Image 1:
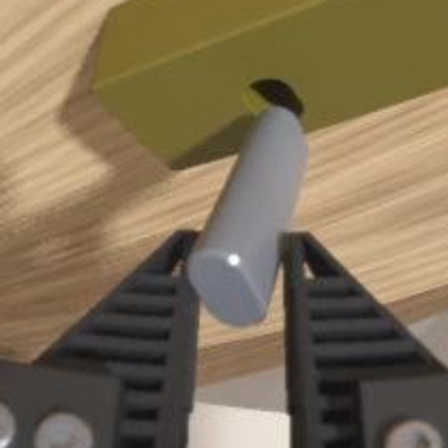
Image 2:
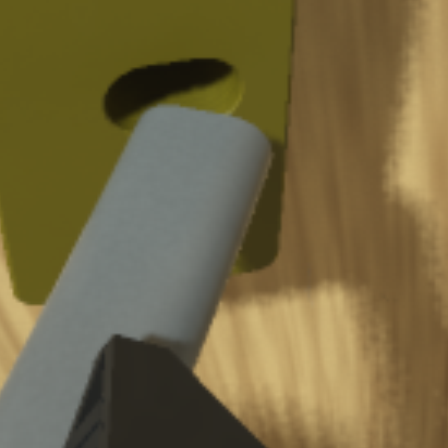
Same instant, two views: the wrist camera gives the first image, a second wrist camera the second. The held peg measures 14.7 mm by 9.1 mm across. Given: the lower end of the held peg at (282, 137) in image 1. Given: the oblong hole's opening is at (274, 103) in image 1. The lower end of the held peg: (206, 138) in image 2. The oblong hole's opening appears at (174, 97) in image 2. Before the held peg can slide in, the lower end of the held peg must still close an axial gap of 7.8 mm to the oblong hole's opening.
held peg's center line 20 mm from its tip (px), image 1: (263, 191)
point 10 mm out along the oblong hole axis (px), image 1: (276, 142)
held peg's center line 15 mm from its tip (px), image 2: (160, 243)
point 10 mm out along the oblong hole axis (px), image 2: (192, 159)
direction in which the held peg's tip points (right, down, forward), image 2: [0.36, -0.61, 0.70]
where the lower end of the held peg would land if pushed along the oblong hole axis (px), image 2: (190, 91)
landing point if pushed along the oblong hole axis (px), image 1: (280, 107)
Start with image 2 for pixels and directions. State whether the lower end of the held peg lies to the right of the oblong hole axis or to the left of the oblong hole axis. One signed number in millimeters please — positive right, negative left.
2.0
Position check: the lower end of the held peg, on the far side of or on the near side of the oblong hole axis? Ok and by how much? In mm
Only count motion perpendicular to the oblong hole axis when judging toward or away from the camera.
0.2 mm to the near side
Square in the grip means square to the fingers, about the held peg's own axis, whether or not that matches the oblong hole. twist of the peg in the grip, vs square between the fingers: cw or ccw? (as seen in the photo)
ccw
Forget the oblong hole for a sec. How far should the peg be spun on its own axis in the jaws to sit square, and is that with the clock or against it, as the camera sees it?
26 degrees with the clock
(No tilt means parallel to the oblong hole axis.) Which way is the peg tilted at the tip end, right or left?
Right
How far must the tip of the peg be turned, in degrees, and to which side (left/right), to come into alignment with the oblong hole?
28 degrees, left
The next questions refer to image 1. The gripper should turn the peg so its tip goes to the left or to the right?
So the tip goes to the left.
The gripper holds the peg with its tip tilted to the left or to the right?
The tip is tilted to the right.
